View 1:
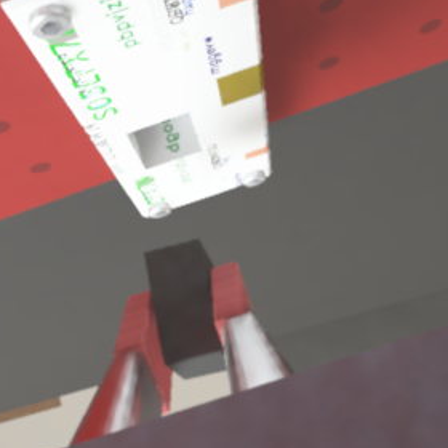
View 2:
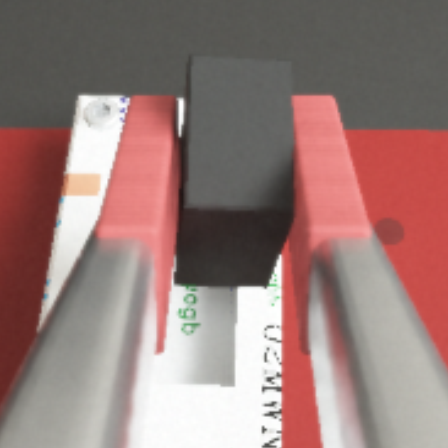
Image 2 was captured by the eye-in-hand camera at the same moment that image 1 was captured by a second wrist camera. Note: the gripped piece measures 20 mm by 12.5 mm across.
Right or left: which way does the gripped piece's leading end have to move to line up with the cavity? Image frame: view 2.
left

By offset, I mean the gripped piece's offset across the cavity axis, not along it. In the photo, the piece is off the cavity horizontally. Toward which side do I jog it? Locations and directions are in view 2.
The left side

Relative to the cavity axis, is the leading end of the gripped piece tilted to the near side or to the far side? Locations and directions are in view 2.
far side

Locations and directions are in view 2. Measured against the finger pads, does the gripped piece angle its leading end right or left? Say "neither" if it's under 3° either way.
left

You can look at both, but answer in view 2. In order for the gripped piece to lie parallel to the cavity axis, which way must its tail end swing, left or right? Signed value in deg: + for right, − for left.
-5

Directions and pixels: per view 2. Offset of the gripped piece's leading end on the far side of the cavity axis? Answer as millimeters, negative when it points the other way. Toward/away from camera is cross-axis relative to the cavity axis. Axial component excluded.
2.7

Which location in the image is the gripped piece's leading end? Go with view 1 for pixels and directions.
(180, 259)

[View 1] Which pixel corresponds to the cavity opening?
(166, 142)

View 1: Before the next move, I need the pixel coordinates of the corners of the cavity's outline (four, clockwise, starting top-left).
(125, 133), (189, 111), (202, 151), (145, 170)

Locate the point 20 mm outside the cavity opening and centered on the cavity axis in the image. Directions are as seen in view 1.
(191, 221)

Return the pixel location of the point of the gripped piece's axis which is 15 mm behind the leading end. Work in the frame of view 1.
(192, 321)

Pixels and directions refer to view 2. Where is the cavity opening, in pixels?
(190, 315)

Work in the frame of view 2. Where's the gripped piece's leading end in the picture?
(221, 218)

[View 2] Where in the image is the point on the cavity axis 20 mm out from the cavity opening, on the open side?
(186, 260)

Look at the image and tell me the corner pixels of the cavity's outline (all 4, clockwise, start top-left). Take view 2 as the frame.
(151, 250), (239, 253), (234, 386), (137, 383)

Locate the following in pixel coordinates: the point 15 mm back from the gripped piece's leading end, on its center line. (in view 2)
(231, 169)

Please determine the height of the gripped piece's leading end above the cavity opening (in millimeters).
26.8 mm

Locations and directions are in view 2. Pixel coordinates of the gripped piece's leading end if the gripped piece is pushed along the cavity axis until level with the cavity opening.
(222, 297)

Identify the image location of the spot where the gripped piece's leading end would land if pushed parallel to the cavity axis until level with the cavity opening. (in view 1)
(148, 155)

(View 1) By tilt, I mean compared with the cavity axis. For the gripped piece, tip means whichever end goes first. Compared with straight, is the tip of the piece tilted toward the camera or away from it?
The tip is tilted 5° away from the camera.

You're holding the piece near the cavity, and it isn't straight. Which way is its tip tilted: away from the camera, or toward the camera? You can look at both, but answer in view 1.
away
